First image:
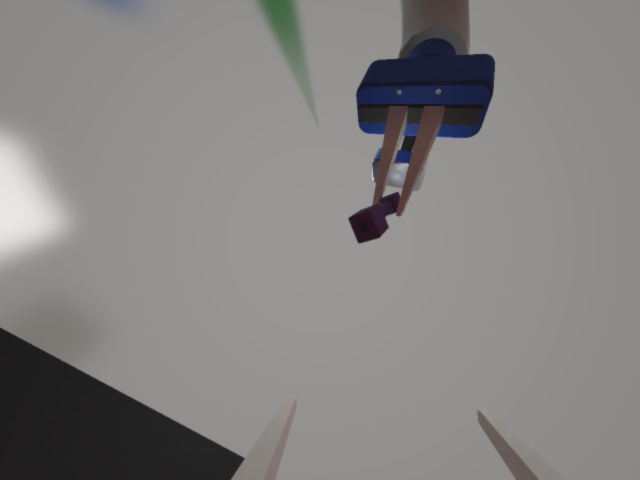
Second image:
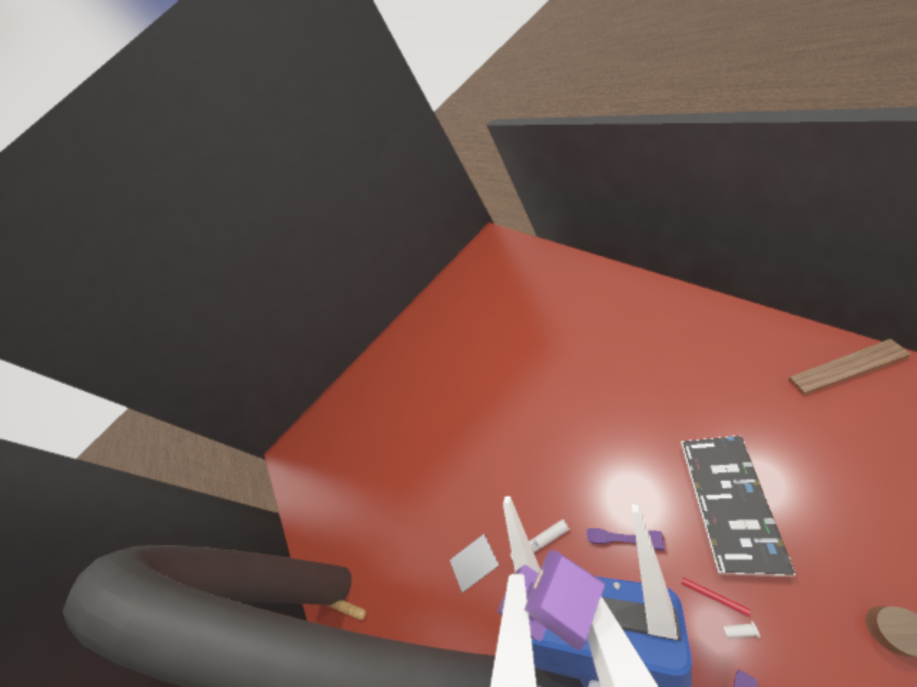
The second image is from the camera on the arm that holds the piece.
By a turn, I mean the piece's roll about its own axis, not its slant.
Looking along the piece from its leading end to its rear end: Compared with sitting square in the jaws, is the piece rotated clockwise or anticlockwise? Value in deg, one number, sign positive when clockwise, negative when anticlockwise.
-29
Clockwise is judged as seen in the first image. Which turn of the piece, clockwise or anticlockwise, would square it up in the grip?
clockwise
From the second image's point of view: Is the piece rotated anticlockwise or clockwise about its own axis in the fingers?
clockwise
